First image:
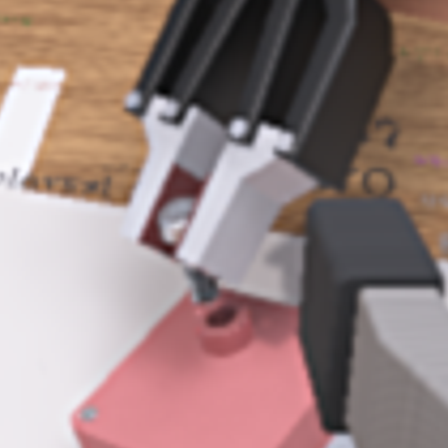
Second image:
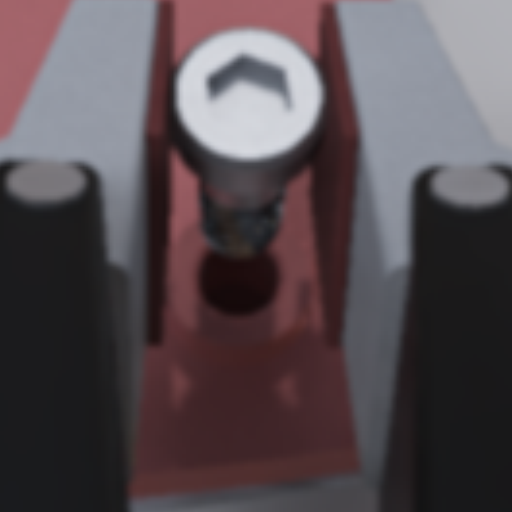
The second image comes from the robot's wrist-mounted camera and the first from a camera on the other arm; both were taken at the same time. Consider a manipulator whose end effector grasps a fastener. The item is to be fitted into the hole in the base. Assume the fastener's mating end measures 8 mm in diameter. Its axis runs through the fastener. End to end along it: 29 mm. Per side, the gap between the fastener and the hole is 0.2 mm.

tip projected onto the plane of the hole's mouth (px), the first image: (214,322)
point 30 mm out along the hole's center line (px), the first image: (195,229)
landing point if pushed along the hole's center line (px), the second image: (237,251)
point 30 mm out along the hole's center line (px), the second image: (248,166)
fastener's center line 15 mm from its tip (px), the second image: (244,161)
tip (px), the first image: (206,296)
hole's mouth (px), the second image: (238,276)
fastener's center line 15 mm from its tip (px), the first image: (193,252)
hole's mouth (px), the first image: (220,316)

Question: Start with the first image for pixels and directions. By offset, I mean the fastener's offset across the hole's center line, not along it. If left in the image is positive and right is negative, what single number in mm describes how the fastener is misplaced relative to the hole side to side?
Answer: +2.2 mm

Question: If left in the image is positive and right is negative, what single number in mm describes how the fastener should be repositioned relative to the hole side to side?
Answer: -2.2 mm

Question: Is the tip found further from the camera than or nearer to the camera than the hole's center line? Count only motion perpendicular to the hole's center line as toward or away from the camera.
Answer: nearer

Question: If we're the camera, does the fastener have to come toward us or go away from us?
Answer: away from us
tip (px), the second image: (240,220)

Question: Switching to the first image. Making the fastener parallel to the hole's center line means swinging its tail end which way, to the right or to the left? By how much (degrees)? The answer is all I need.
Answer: 0°
